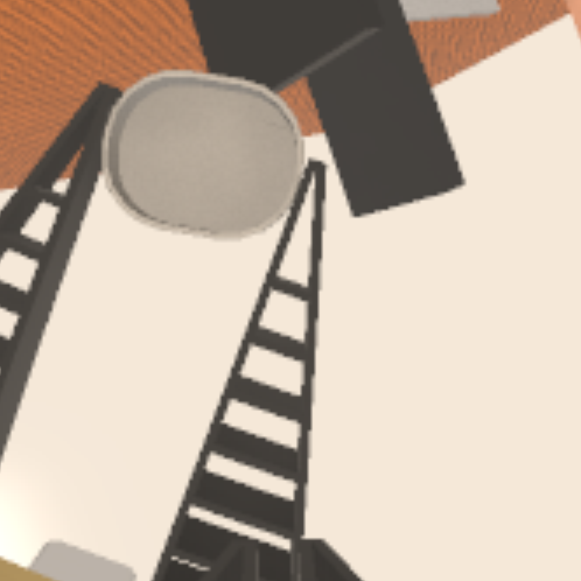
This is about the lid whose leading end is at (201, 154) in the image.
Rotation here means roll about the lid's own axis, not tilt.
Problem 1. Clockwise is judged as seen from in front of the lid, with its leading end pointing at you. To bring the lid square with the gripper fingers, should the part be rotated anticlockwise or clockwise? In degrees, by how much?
clockwise, 10.9°
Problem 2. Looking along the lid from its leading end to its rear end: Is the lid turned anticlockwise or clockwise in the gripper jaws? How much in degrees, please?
anticlockwise, 10.9°
